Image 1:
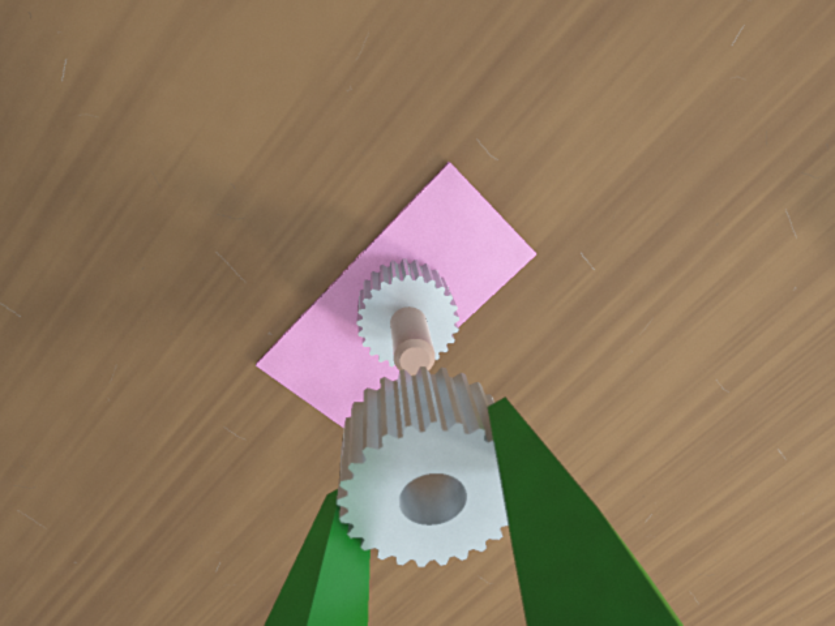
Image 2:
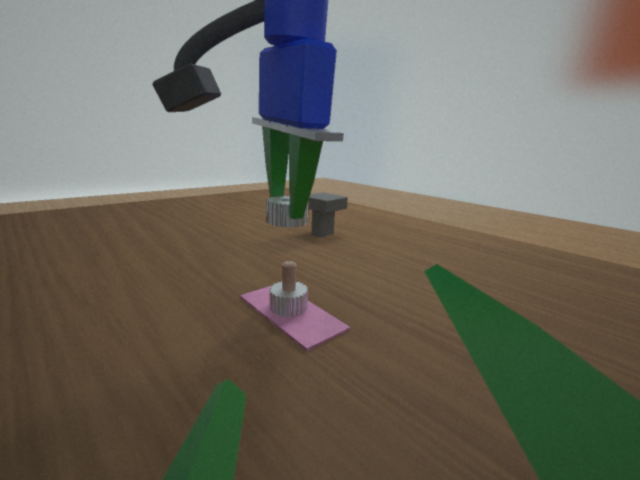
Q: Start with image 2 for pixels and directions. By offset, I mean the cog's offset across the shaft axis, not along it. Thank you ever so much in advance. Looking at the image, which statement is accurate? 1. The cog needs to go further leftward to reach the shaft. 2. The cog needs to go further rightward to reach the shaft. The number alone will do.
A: 2
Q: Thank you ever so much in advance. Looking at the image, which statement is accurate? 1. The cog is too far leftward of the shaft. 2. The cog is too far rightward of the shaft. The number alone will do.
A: 1
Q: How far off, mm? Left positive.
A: 2 mm
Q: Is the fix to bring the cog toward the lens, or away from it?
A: Away from the lens, 1 mm.
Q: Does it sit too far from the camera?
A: No.
